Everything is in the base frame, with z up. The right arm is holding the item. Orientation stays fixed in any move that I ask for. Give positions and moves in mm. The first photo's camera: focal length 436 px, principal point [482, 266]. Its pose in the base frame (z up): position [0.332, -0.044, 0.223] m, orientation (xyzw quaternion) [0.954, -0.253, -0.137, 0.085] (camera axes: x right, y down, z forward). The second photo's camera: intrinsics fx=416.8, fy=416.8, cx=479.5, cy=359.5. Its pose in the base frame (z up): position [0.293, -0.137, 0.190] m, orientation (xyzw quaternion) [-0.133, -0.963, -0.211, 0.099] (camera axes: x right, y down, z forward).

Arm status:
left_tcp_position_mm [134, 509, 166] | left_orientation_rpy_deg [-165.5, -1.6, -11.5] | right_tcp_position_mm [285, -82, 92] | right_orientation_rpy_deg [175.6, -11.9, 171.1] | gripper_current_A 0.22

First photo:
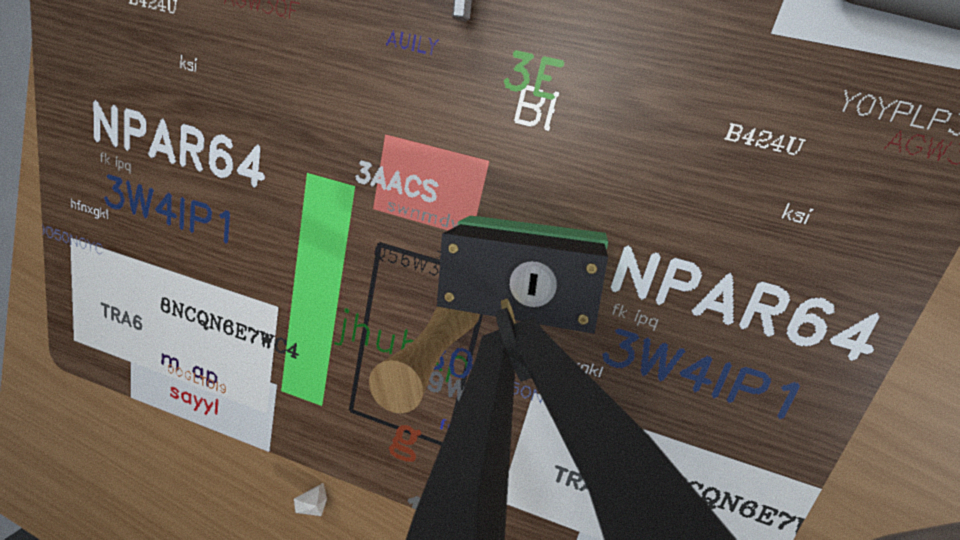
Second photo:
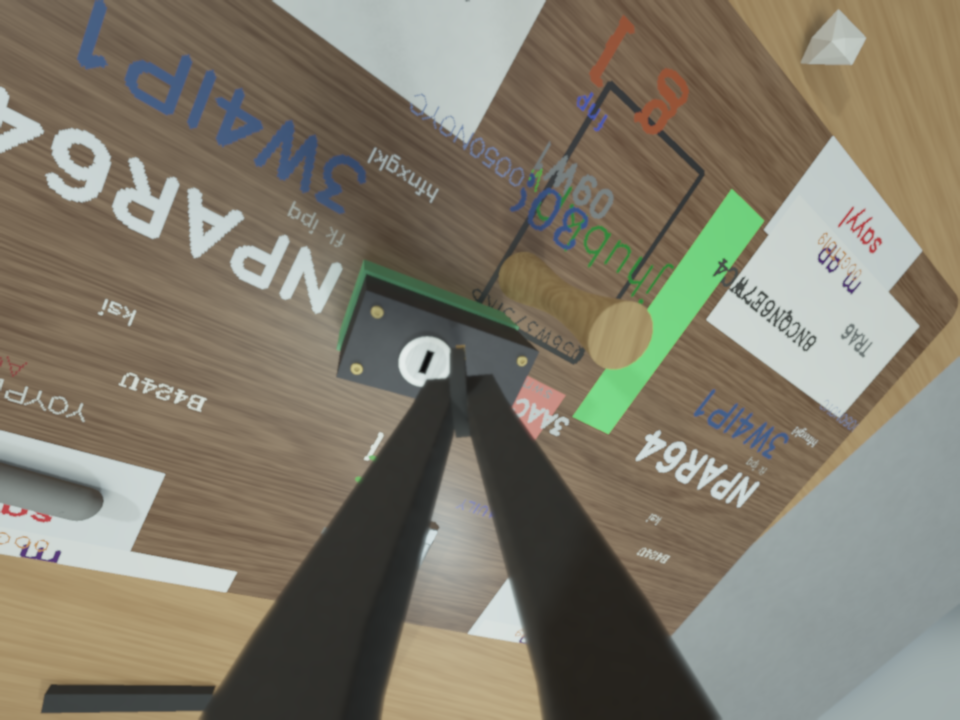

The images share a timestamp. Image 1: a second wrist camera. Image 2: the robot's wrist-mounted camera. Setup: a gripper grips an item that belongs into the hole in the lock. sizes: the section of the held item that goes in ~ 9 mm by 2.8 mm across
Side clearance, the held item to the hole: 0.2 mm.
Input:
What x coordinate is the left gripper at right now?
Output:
134 mm

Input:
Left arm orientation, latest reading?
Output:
[-165.5, -1.6, -11.5]
